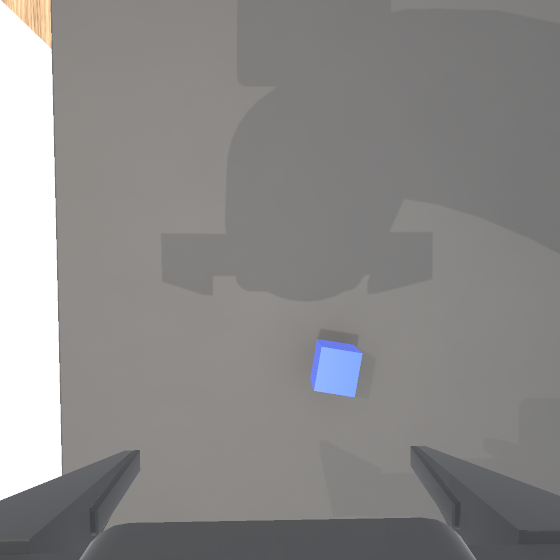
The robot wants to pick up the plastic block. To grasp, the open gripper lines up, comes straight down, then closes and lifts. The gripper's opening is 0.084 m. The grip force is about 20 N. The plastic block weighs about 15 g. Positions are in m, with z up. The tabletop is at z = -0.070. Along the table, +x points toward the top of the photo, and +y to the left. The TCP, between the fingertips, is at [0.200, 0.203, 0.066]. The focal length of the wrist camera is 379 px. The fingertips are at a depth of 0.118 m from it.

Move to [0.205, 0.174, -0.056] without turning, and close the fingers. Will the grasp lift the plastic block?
Yes

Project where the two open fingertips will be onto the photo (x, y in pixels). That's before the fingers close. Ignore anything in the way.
[255, 352] and [387, 351]
